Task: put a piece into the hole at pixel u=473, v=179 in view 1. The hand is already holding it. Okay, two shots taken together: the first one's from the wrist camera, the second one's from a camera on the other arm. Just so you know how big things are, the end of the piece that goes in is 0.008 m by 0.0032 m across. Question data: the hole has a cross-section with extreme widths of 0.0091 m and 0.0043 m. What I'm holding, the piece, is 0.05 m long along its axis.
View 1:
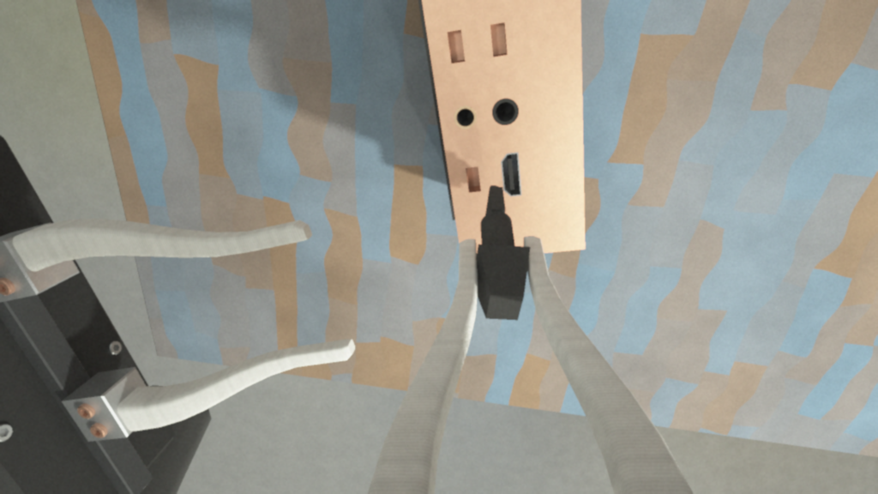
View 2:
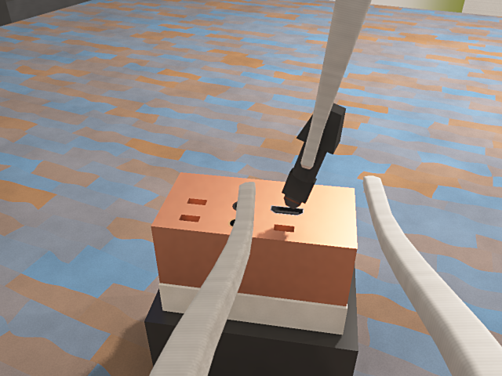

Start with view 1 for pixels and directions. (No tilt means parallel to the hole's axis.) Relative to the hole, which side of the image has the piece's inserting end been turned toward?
Left

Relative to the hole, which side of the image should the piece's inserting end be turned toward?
Right

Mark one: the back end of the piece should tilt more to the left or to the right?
left

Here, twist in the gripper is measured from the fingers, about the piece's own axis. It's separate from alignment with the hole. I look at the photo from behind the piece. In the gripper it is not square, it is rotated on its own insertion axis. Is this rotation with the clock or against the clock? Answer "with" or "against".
with

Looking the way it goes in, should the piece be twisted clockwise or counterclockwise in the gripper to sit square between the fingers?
It should be twisted counterclockwise in the gripper.

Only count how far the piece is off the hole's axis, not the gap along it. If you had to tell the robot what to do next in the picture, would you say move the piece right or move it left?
I'd say move it left.

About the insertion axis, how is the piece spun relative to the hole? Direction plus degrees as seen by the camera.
CW 13°

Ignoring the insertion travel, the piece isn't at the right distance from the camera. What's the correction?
Bring it closer to the camera.

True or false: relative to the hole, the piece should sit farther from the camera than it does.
False

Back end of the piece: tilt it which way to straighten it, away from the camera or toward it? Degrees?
Toward the camera, 15°

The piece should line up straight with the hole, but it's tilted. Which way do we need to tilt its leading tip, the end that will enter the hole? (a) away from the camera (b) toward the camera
a
